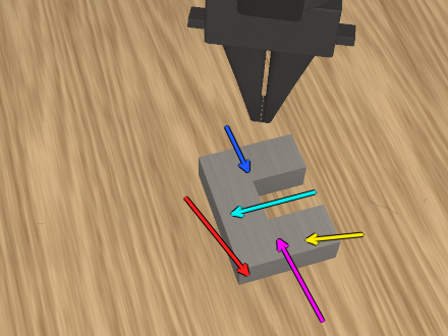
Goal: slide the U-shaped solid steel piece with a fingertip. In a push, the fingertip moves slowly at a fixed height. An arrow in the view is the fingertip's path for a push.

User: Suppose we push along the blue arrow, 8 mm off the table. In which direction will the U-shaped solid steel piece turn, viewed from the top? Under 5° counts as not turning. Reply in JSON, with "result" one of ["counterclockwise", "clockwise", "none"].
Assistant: {"result": "none"}

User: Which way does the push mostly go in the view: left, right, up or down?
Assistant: down
